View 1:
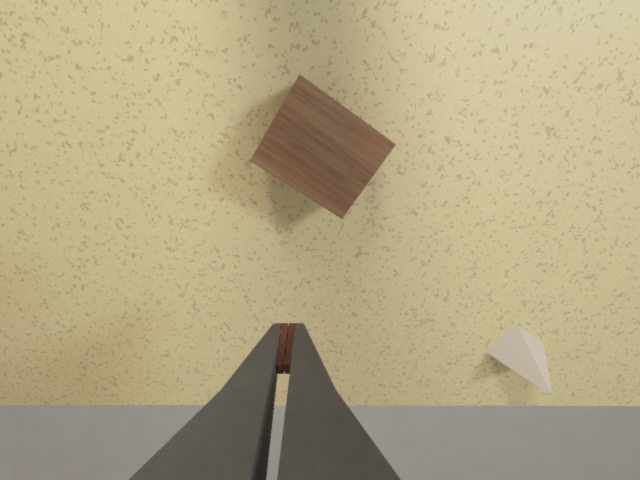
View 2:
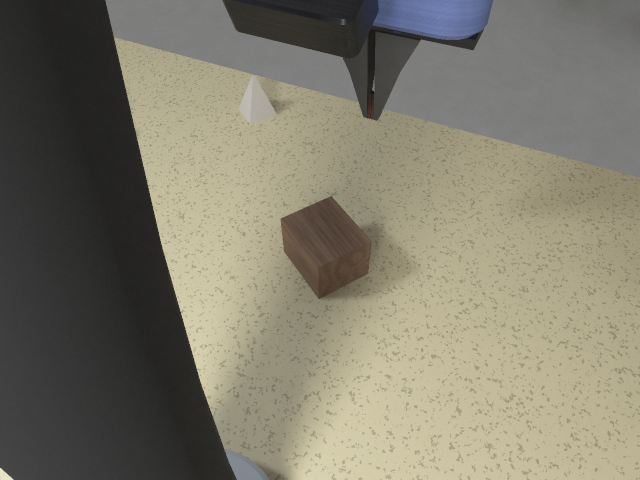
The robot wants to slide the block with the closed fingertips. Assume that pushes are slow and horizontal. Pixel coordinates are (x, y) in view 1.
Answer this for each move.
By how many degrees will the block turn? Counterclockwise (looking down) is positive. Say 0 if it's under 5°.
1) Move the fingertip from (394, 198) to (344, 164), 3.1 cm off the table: 0
